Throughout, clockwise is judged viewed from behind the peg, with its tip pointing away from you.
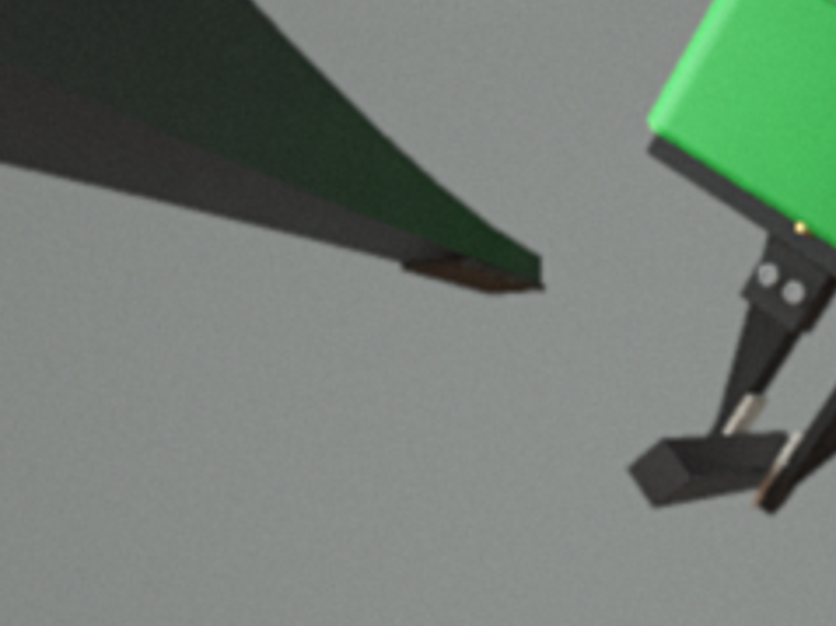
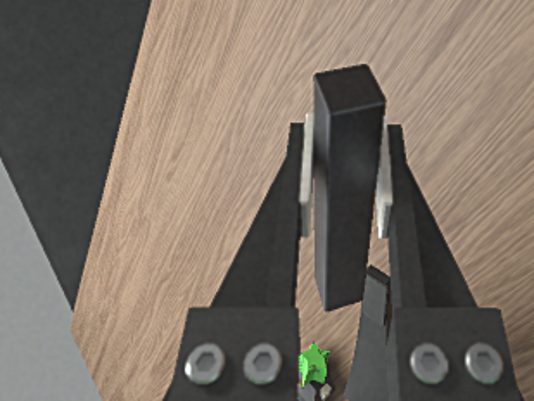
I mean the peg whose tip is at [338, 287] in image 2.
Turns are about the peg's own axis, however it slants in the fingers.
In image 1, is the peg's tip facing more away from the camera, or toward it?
toward
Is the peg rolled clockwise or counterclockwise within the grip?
counterclockwise
